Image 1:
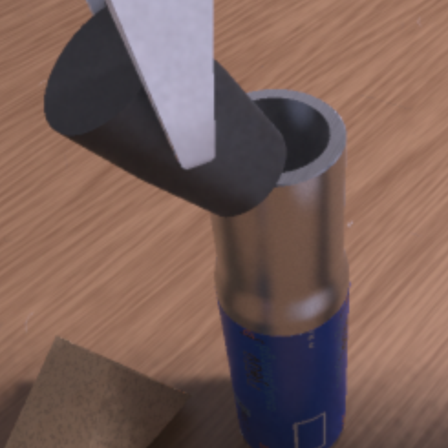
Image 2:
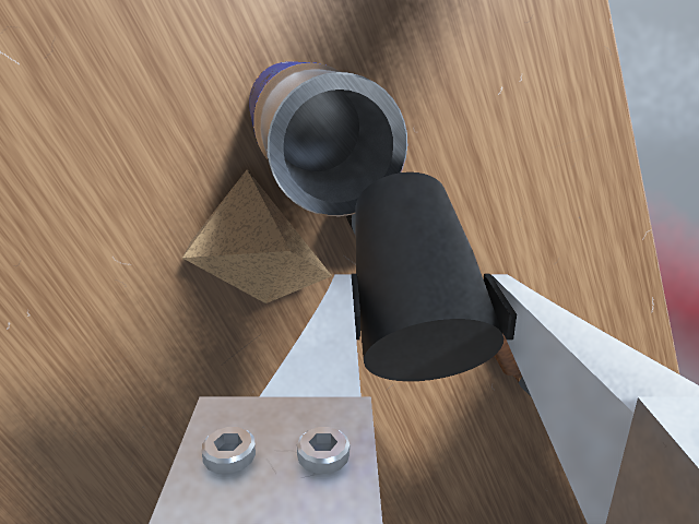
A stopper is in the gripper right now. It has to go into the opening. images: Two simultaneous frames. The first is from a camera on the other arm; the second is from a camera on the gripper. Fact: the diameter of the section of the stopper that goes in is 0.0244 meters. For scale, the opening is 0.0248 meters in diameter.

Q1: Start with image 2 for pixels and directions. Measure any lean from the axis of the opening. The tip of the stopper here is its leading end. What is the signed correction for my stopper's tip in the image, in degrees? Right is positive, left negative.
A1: -3°

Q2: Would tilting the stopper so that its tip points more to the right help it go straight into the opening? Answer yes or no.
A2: no

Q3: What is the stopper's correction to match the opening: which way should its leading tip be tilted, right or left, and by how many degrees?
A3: Left, 3 degrees

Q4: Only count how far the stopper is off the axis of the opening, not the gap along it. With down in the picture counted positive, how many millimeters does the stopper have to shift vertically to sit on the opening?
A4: -12.0 mm

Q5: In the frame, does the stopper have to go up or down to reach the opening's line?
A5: It has to go up in the frame.

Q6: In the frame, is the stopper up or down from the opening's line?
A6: It's down from the line in the frame.

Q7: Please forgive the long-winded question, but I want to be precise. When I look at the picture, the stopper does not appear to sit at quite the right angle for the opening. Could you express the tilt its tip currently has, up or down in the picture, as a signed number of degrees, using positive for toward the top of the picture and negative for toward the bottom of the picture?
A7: +34°

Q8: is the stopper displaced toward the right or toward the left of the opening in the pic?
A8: toward the right
